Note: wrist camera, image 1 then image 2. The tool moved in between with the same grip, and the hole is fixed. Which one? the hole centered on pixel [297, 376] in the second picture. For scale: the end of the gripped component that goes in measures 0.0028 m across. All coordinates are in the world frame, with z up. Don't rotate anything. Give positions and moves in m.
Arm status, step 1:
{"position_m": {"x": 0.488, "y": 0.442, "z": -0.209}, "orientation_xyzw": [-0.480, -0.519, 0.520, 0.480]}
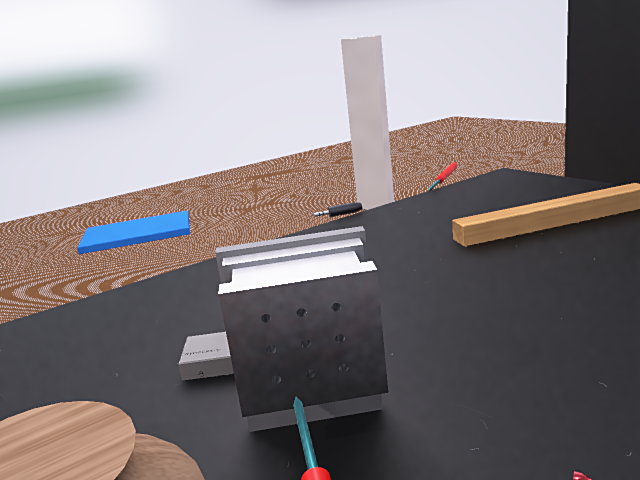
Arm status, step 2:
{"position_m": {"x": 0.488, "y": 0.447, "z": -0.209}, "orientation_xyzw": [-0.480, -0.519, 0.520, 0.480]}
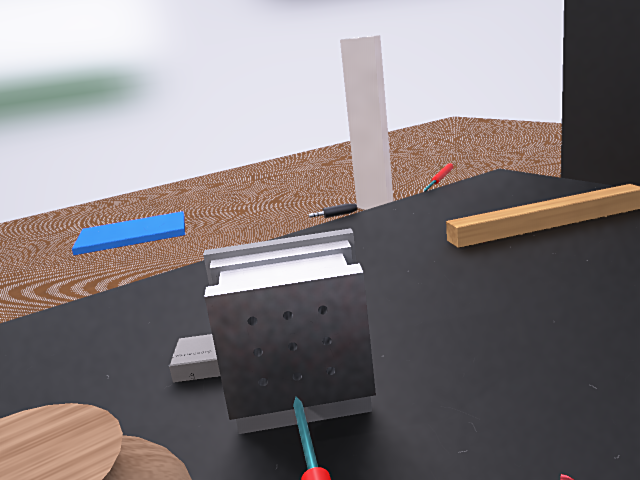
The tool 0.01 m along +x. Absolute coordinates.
{"x": 0.498, "y": 0.447, "z": -0.209}
